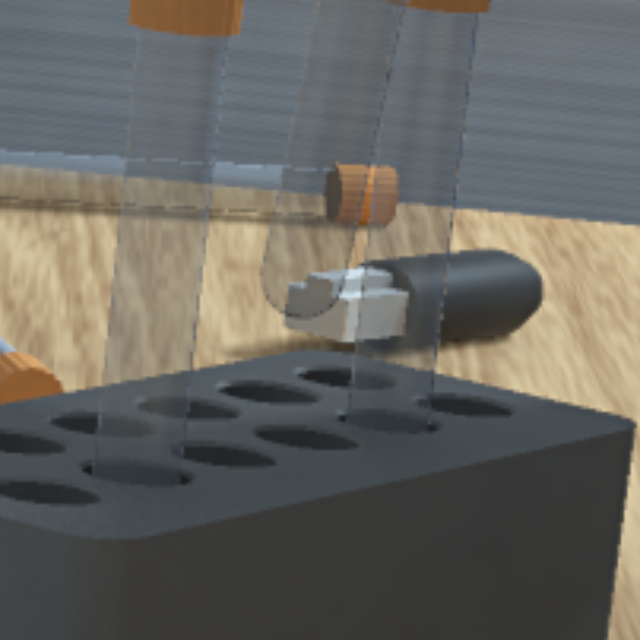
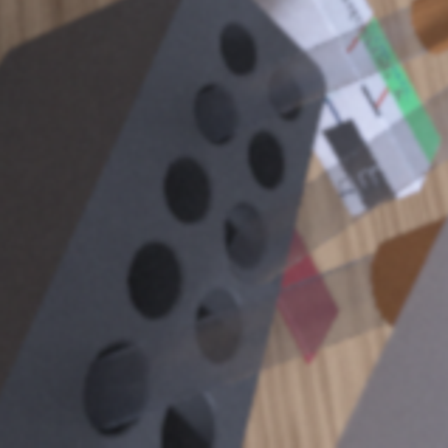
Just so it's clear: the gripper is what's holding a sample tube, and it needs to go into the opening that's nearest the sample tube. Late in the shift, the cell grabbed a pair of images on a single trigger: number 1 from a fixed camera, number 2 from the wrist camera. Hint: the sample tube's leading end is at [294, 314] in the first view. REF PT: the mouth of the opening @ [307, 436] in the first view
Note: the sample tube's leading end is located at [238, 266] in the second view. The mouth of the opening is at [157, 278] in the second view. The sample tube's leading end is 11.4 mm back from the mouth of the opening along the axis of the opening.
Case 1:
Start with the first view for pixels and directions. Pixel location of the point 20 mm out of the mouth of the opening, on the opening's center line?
[331, 234]
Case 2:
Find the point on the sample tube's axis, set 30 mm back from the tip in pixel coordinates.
[357, 23]
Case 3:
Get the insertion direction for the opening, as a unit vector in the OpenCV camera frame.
[-0.09, 0.96, 0.27]
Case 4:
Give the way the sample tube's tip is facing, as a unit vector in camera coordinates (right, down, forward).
[-0.16, 0.88, 0.45]
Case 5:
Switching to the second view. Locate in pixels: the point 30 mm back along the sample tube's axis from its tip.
[397, 157]
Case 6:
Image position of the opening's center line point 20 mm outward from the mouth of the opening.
[275, 232]
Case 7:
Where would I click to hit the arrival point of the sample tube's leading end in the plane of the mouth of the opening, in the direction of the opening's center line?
[172, 292]
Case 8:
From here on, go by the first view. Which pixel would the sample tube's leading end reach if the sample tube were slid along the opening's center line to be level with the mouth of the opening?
[281, 429]
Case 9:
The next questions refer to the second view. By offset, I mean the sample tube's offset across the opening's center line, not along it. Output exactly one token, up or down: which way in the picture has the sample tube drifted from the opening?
down
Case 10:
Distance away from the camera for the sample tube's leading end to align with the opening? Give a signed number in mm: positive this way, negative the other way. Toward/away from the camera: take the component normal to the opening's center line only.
-2.3
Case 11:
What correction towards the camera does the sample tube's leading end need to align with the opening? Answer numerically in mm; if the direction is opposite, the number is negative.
2.3
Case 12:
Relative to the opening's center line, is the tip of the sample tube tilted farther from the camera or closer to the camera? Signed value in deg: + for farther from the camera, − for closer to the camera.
3.9
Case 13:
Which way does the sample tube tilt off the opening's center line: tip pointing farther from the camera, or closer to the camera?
farther
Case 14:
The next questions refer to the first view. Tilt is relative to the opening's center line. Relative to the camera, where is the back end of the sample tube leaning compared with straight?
Toward the camera
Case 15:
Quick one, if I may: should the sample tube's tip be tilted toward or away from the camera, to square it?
Toward
